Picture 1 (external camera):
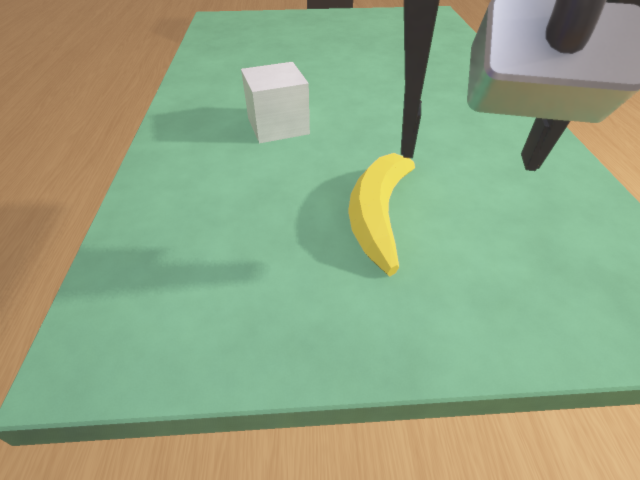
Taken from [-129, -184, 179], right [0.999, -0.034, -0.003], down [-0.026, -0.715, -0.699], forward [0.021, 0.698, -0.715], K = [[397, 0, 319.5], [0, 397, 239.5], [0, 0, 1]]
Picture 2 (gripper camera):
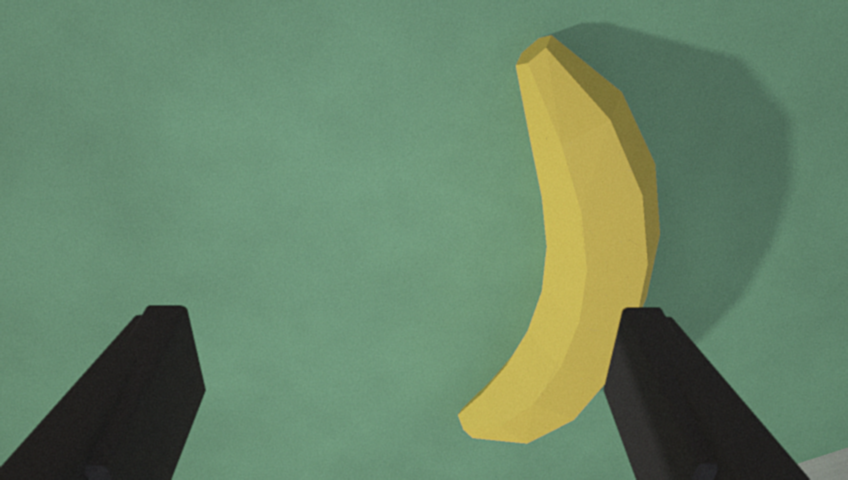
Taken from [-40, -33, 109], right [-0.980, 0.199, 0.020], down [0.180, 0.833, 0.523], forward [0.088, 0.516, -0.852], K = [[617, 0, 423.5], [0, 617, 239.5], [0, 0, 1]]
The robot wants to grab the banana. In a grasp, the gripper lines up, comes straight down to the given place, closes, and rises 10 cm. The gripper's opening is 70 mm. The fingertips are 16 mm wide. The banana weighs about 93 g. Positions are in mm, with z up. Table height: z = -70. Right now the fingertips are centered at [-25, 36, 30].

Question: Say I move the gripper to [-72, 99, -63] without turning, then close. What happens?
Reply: It's held firmly, and lifts cleanly.

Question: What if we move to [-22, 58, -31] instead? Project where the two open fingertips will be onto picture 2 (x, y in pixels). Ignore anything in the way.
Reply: [285, 261] and [542, 262]

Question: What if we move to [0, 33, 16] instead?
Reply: [86, 316] and [458, 317]
